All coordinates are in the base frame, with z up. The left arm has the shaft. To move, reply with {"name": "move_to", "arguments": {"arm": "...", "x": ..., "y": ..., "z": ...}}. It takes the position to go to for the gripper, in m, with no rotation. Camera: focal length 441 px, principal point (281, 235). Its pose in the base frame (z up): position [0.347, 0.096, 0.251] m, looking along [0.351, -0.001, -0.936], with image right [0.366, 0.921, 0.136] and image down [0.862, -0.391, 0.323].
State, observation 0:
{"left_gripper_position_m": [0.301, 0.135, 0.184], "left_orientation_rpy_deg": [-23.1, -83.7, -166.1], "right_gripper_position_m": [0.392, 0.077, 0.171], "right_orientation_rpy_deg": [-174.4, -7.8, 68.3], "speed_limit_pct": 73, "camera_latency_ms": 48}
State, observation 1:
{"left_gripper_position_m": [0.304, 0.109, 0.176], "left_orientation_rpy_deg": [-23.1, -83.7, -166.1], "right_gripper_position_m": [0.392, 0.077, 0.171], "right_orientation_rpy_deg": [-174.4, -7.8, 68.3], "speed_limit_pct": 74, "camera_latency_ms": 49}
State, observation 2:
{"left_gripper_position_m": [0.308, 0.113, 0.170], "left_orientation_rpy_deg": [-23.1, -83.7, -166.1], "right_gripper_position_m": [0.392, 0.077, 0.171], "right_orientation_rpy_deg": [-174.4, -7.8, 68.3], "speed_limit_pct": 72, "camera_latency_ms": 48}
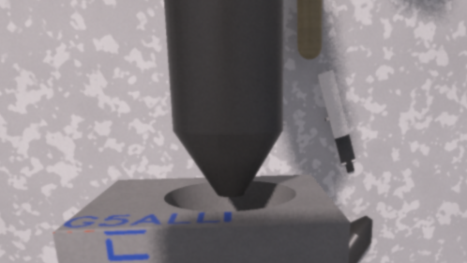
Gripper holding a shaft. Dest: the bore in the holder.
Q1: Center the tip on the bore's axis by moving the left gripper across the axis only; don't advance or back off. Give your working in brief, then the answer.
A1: Now at [0.308, 0.113, 0.170]
Move by [0.000, 0.000, -0.002]
x: 0.308 + 0.000 = 0.308
y: 0.113 + 0.000 = 0.113
z: 0.170 - 0.002 = 0.168
Final answer: {"name": "move_to", "arguments": {"arm": "left", "x": 0.308, "y": 0.113, "z": 0.168}}
